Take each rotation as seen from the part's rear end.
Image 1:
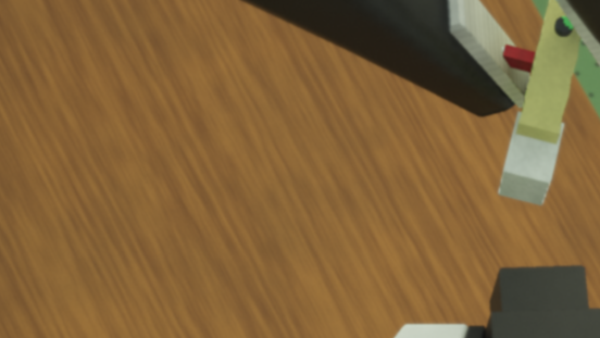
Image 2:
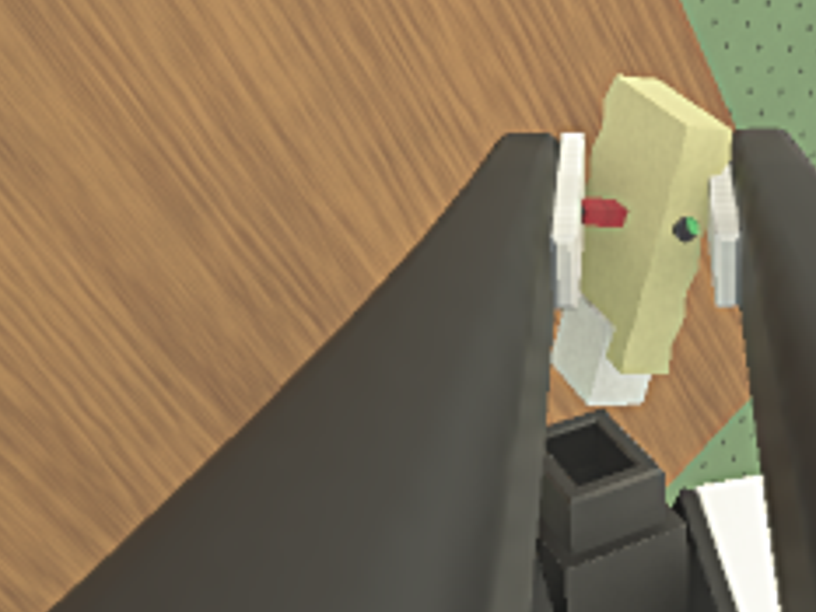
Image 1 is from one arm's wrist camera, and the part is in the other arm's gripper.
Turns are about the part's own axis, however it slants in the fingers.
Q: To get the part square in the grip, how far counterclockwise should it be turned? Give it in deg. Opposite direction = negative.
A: -30
